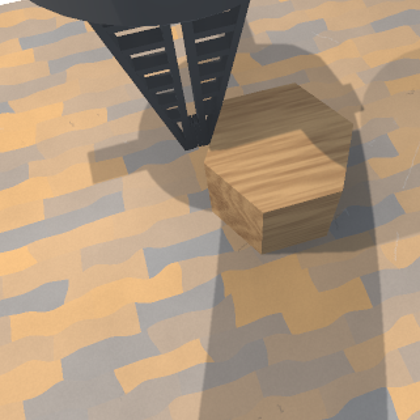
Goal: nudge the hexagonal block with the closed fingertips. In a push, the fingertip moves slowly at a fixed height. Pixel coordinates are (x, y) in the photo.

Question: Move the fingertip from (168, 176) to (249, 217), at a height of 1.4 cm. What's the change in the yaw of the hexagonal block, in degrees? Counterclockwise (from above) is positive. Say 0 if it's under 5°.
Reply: 38
